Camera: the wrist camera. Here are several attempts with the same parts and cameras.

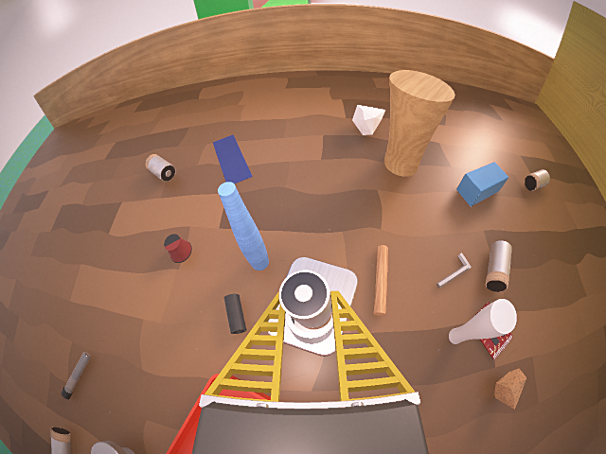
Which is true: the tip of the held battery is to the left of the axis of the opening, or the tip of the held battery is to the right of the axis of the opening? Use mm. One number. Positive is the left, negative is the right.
-2.3

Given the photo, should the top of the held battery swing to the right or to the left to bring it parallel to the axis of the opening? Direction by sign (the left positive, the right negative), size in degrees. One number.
-5

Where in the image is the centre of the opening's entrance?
[310, 312]

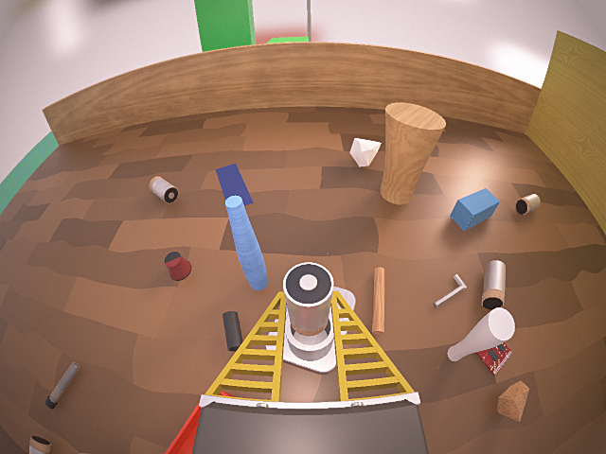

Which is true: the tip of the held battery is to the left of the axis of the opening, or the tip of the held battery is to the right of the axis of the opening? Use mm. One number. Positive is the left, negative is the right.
1.0

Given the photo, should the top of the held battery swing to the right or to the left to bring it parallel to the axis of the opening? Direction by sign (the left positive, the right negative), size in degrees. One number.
0

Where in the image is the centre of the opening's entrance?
[310, 326]

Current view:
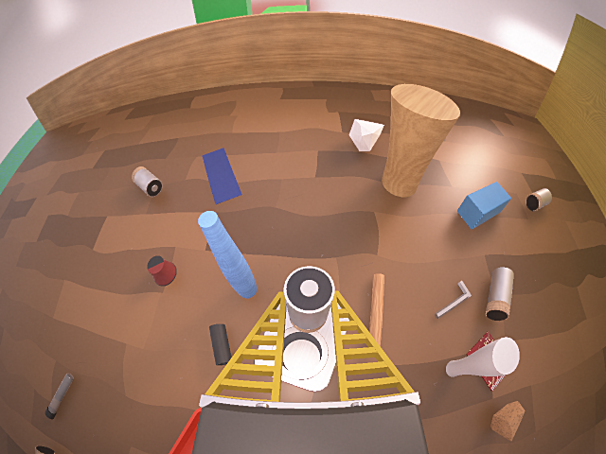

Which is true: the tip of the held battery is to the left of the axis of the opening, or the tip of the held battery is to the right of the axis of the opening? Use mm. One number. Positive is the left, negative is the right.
-5.5

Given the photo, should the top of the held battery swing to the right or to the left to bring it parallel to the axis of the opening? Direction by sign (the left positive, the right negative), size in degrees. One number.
1

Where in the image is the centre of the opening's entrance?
[300, 352]

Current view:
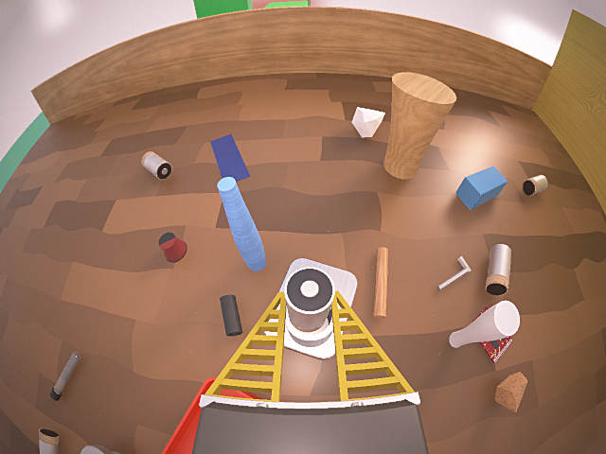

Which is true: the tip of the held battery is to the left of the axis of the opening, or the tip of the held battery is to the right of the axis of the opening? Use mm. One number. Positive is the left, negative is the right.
2.0

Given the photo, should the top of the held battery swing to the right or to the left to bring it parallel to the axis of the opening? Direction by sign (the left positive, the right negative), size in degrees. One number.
2

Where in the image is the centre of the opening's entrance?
[310, 314]

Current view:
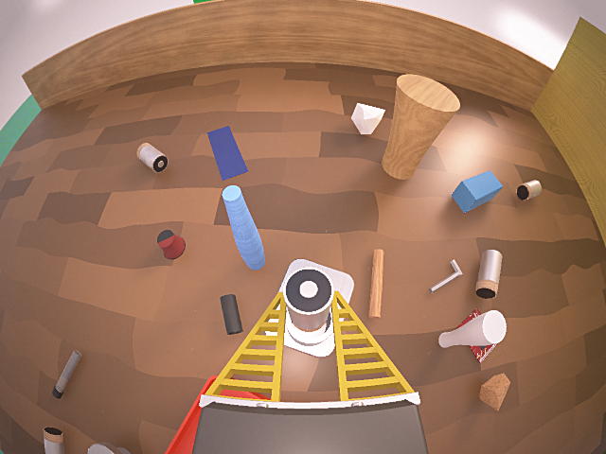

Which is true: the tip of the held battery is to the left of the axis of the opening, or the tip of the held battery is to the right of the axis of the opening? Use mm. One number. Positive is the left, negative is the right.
2.1

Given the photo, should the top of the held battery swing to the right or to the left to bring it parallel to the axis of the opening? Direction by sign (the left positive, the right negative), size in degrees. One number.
-3

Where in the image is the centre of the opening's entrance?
[311, 318]
